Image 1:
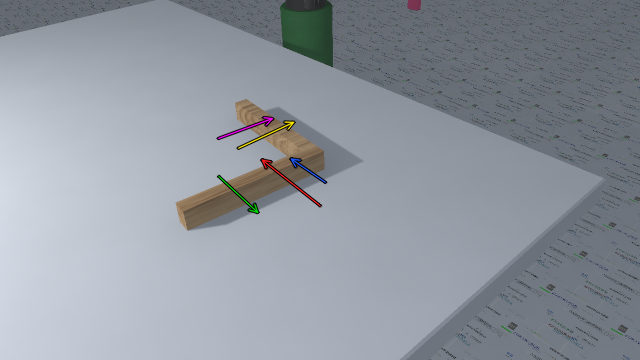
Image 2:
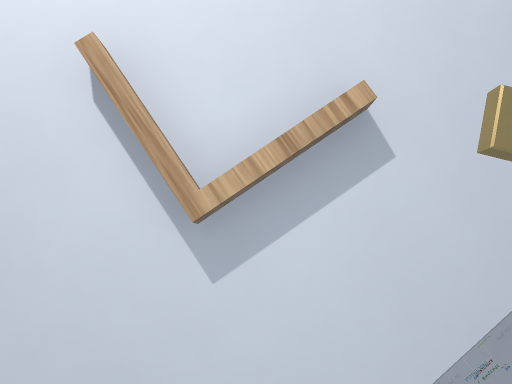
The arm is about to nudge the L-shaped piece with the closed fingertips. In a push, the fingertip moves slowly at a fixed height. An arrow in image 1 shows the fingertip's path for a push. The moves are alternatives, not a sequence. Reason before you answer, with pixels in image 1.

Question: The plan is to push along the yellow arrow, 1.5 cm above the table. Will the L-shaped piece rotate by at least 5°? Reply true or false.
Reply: Center of mass: (264, 157)
Path: (238, 148) to (293, 122)
Looking along the push, its line passes 2.7 cm left of the center of mass.
Pushing on the left turns it clockwise.
Answer: true

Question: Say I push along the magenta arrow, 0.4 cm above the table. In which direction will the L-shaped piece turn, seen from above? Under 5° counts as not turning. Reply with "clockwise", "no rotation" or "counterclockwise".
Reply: Center of mass: (264, 157)
Path: (218, 138) to (272, 118)
Looking along the push, its line passes 7.2 cm left of the center of mass.
Pushing on the left turns it clockwise.
Answer: clockwise
